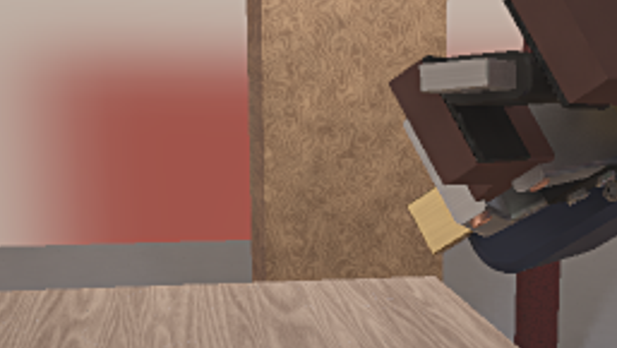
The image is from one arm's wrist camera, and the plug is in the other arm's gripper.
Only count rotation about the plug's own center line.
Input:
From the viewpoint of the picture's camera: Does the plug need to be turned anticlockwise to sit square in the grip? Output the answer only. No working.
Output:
Yes

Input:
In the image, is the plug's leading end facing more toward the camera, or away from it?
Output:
Toward

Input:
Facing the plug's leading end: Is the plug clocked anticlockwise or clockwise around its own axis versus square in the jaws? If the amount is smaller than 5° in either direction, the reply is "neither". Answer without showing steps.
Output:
Clockwise
